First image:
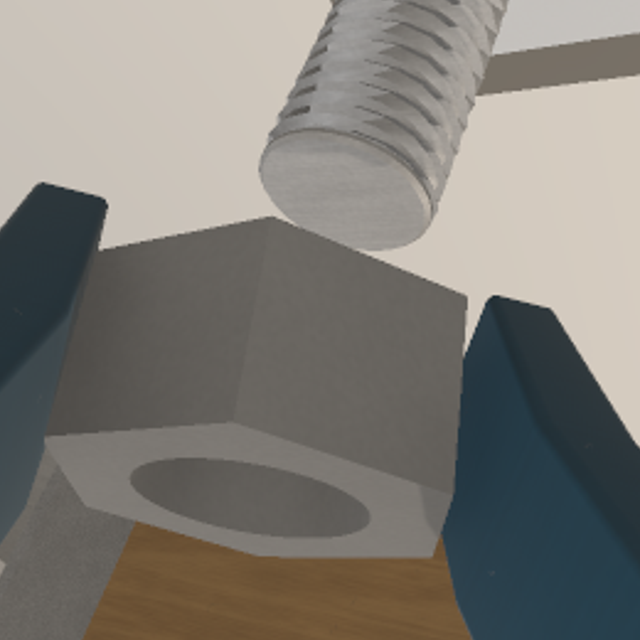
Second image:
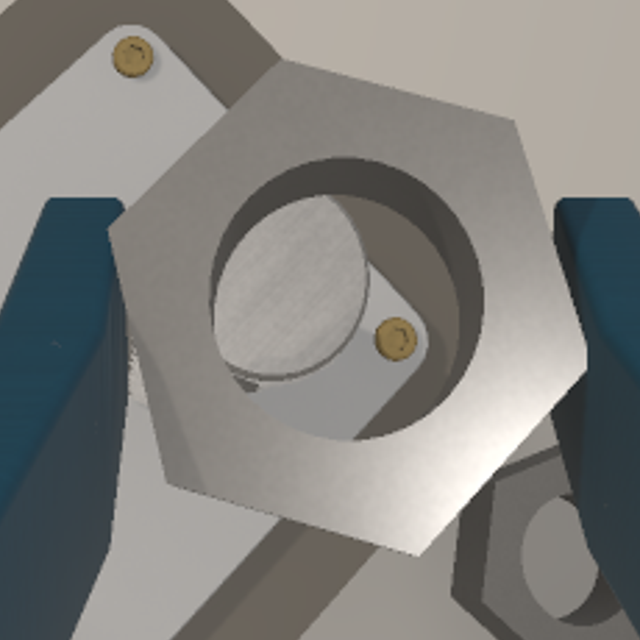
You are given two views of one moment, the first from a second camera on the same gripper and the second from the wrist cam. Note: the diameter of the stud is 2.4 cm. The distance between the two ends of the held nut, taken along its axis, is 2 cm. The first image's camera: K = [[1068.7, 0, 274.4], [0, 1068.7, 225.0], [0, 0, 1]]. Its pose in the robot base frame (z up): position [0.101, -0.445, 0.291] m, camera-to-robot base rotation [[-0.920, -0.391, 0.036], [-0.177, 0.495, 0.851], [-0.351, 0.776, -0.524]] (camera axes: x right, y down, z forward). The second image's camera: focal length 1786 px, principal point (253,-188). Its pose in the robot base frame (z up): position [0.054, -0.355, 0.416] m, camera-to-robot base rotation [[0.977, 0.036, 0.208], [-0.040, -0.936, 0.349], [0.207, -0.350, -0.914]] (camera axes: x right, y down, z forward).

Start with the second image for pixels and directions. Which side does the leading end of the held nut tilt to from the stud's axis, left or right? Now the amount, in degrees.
12° right

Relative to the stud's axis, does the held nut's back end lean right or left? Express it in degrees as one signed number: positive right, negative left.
-12

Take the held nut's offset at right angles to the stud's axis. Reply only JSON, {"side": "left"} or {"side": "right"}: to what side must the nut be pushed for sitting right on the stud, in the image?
{"side": "left"}

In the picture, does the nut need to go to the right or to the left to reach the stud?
It needs to go to the left.

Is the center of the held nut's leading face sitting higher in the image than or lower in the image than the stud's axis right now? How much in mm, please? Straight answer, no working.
6.9 mm lower

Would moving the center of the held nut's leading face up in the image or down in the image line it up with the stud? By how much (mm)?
6.9 mm up
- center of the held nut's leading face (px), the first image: (280,319)
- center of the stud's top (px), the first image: (341,198)
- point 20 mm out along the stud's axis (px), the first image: (287,328)
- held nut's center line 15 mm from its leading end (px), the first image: (258,450)
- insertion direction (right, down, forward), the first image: [0.35, -0.78, 0.52]
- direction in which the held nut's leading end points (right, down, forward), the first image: [0.16, -0.85, 0.50]
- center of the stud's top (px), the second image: (272,273)
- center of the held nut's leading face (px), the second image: (336,318)
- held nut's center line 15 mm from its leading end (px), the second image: (343,301)
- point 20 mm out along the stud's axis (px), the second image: (314,251)
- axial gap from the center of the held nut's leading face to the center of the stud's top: 22.9 mm
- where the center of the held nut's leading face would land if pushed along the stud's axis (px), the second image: (285,337)
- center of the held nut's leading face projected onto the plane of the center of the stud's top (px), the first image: (346,164)
